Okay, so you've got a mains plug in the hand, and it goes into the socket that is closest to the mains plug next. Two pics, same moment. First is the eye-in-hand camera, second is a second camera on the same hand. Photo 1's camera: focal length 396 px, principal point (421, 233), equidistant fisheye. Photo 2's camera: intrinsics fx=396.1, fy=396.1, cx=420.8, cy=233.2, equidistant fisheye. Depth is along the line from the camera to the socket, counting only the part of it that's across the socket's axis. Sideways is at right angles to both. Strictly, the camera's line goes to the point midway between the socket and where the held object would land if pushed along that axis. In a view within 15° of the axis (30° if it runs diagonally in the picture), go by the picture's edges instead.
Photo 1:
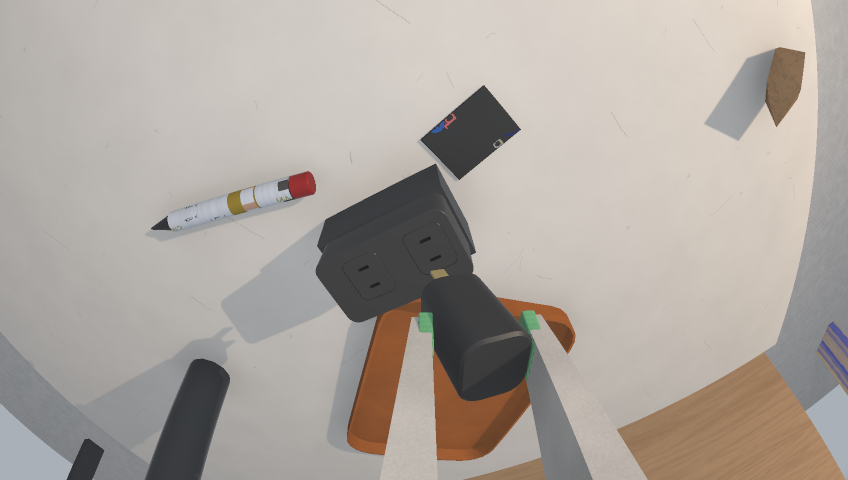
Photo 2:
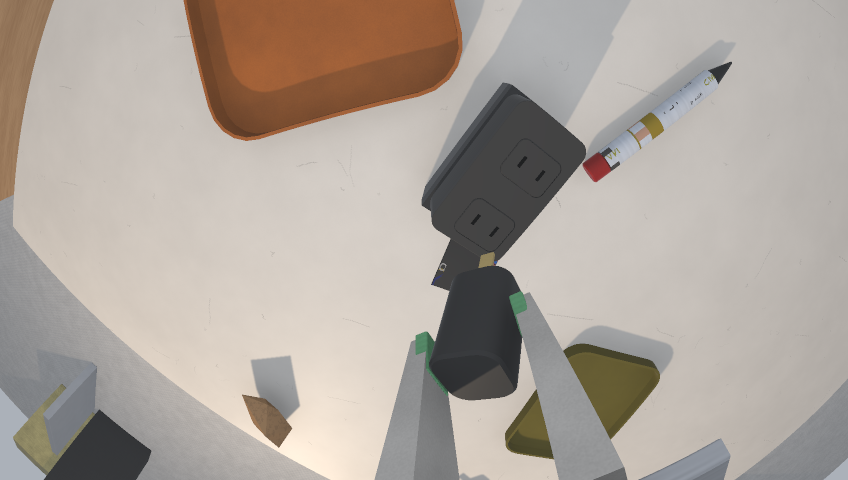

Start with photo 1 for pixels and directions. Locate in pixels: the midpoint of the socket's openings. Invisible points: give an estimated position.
(430, 249)
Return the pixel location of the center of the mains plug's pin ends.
(436, 282)
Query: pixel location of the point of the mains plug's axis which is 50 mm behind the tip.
(481, 348)
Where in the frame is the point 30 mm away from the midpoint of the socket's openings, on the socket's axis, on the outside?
(431, 279)
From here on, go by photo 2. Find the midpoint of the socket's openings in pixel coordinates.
(485, 225)
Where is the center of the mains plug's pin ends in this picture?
(493, 264)
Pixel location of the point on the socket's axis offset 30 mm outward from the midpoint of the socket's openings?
(494, 252)
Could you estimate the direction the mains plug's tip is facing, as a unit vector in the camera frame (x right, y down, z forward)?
[0.24, -0.58, 0.78]
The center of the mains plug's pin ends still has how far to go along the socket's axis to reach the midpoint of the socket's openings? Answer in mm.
36.2 mm
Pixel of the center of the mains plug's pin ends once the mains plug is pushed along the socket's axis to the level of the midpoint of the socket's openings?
(482, 230)
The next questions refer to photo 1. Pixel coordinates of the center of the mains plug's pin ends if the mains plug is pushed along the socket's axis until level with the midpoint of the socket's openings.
(434, 246)
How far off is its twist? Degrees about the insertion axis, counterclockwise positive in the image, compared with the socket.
-27
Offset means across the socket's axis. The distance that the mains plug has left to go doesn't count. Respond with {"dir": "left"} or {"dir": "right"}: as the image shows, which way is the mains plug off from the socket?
{"dir": "right"}
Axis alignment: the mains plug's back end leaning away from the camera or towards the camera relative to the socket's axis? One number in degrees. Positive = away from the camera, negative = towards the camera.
-2
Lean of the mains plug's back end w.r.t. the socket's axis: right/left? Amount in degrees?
Right, 17°
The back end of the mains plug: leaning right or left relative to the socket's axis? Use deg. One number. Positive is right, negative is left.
17
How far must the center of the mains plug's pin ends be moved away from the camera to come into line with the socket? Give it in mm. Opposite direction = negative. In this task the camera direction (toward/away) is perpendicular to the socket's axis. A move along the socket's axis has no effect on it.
1.7
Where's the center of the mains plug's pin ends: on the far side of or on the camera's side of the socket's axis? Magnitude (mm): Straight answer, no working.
Camera's side, 1.7 mm
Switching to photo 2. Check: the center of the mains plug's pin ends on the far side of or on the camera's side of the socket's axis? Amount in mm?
Far side, 2.1 mm
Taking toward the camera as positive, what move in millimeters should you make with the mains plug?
2.1 mm
